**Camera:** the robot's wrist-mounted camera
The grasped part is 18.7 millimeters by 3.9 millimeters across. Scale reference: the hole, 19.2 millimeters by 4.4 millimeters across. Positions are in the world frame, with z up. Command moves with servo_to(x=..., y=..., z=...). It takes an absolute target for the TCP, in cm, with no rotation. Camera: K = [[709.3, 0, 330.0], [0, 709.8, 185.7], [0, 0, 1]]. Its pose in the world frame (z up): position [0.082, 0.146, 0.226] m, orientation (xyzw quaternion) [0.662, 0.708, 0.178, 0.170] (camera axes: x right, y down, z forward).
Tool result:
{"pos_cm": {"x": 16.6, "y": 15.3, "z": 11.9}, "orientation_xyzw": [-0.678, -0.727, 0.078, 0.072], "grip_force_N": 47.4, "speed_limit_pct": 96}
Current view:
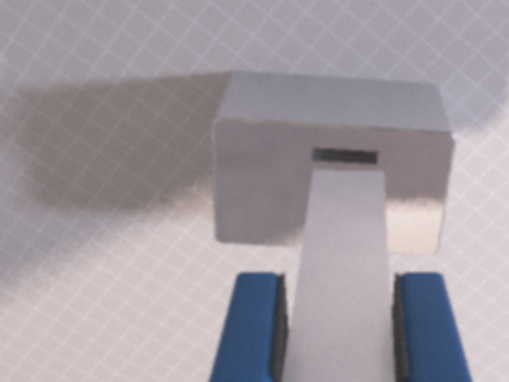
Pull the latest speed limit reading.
96%
